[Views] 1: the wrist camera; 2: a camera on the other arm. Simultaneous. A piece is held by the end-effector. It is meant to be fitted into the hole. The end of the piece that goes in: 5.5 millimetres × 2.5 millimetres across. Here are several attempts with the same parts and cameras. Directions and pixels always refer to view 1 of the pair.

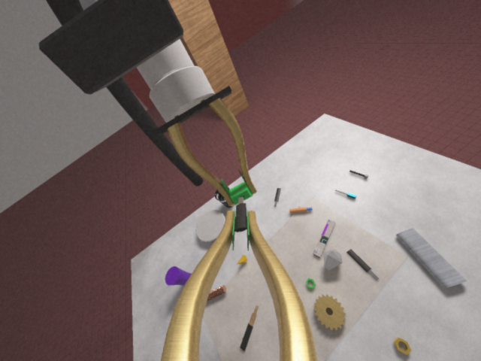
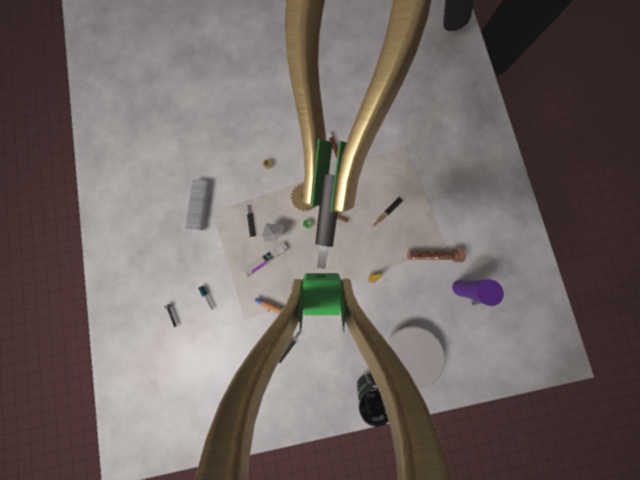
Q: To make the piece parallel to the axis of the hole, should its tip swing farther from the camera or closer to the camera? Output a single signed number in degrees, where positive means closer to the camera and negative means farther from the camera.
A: -2

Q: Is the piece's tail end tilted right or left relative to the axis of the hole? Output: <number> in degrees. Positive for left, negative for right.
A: +6

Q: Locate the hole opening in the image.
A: [241, 197]

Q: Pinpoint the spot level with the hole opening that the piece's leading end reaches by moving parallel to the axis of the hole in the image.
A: [240, 195]

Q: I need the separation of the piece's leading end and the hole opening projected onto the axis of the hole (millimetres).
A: 8.6

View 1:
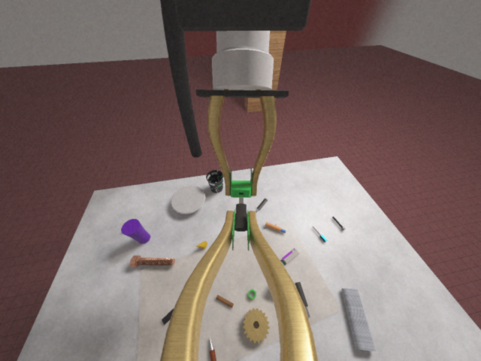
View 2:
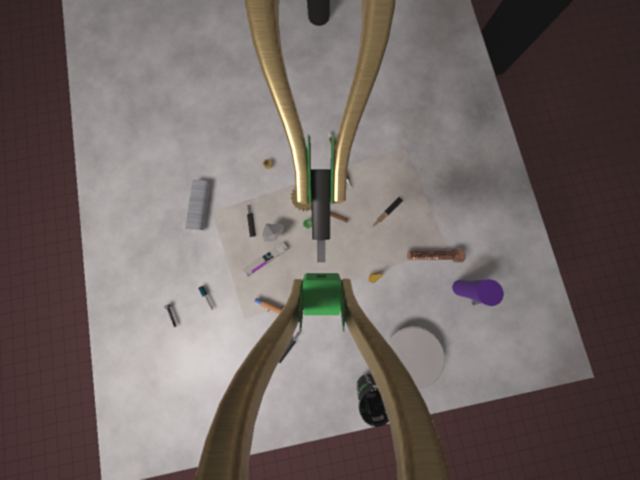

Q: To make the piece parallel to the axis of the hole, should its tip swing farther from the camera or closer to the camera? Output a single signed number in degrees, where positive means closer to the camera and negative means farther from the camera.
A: 0

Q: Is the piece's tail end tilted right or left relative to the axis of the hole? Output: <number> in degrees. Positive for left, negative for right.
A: 0

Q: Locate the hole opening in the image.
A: [241, 193]

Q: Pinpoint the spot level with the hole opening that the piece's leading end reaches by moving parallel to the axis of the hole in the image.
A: [241, 193]

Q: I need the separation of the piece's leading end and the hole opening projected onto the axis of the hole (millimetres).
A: 11.3

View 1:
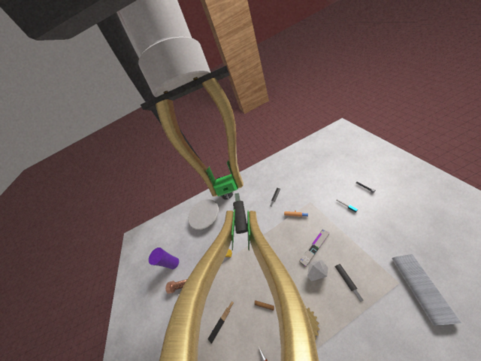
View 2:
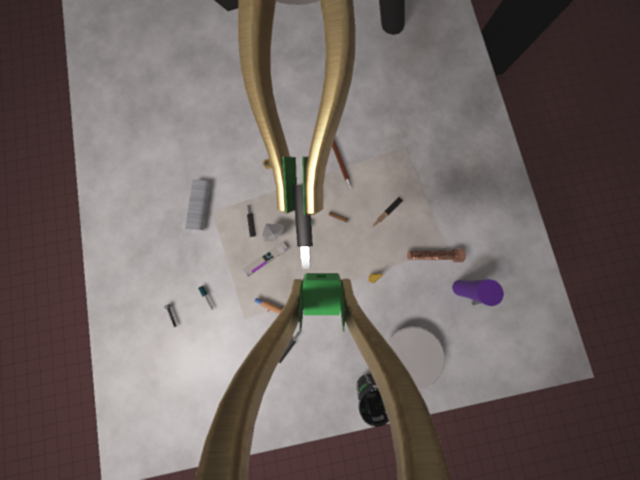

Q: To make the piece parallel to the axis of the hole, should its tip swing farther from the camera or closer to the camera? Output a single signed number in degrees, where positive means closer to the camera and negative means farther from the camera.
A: -8

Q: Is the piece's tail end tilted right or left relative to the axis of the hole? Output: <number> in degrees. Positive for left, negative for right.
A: -8

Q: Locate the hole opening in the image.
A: [225, 189]

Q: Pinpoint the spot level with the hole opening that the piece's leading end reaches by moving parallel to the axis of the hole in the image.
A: [236, 193]

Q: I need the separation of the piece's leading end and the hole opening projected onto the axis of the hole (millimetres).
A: 0.8

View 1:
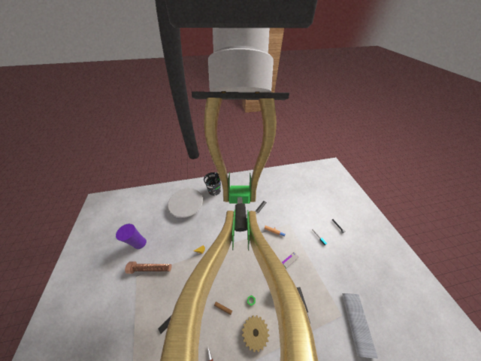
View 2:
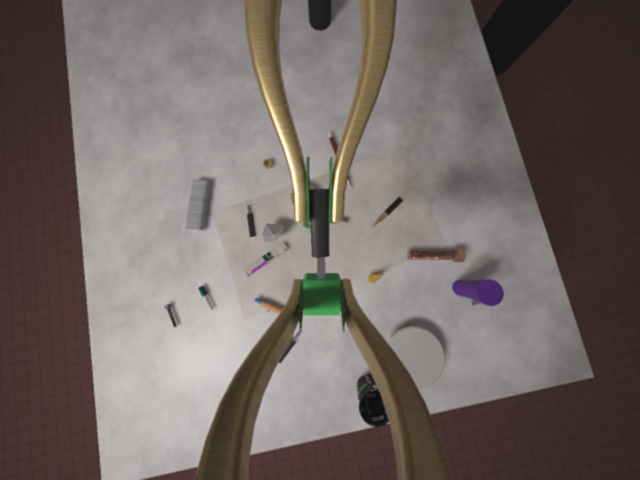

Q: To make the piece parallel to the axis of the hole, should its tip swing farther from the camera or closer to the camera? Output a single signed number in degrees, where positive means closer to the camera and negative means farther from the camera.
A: 0

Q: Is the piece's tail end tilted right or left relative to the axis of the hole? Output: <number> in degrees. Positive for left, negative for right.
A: -1

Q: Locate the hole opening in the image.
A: [239, 200]

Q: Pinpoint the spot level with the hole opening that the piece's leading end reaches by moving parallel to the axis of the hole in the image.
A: [239, 197]

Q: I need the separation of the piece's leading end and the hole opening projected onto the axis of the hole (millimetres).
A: 0.2

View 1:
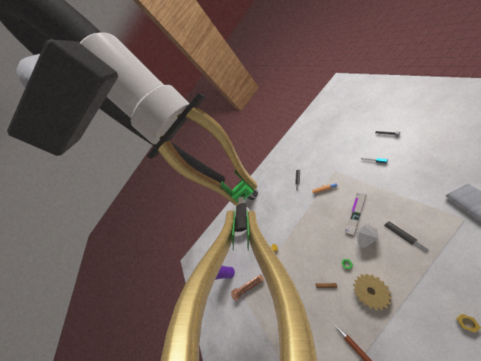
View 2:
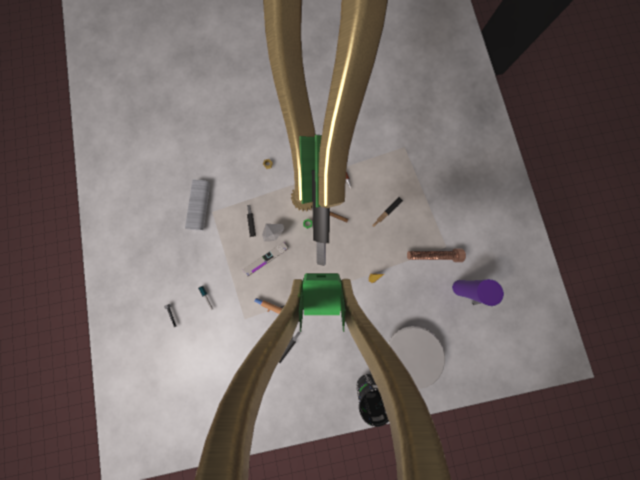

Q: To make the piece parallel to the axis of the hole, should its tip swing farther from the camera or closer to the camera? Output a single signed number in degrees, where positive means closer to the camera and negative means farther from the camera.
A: 0

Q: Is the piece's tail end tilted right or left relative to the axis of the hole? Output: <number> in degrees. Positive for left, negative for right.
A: 0

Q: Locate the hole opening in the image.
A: [243, 195]

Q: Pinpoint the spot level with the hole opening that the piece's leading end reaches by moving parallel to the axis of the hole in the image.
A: [241, 194]

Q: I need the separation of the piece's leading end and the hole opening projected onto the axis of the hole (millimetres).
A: 10.8

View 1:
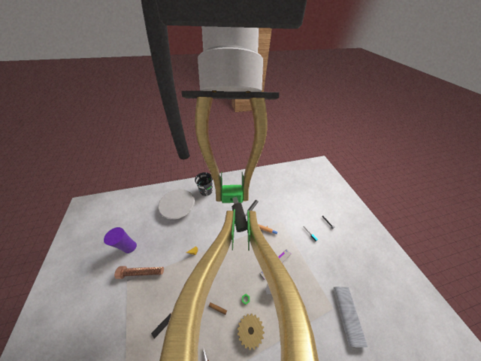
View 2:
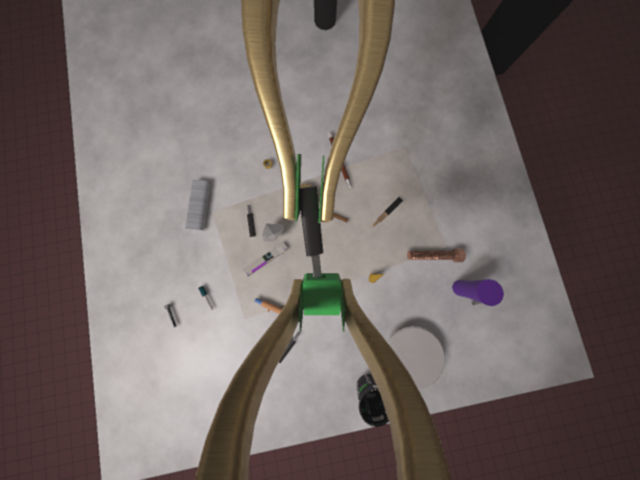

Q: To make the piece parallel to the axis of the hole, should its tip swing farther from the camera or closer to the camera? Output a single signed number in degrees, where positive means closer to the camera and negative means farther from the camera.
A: 0

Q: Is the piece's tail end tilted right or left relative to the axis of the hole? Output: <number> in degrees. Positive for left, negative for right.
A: -5

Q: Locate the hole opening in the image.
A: [232, 199]

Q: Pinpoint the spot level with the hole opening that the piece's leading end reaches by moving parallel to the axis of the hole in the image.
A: [234, 197]

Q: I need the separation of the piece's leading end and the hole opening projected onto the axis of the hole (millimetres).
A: 1.4
